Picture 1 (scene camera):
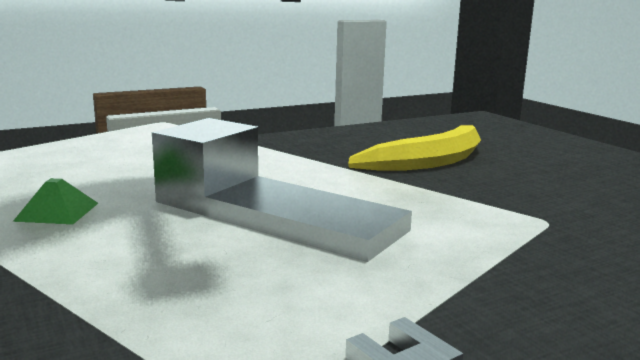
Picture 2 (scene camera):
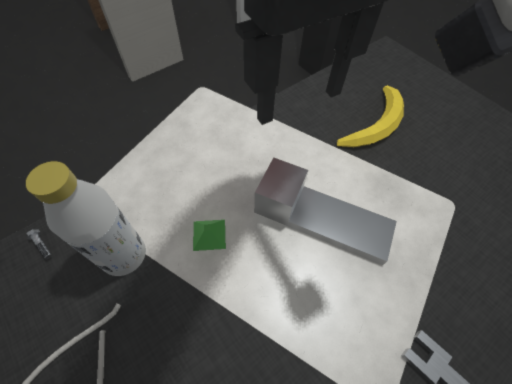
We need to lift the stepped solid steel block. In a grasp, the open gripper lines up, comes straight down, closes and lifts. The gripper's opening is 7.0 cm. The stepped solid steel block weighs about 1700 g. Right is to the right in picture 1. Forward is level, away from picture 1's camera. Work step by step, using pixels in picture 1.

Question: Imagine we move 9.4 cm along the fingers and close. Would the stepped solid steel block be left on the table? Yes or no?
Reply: Open fingertips: (189, 135) and (282, 130)
Their height above the table: 4.0 cm
Way in: a finger hits the stepped solid steel block at (184, 124).
Answer: Yes
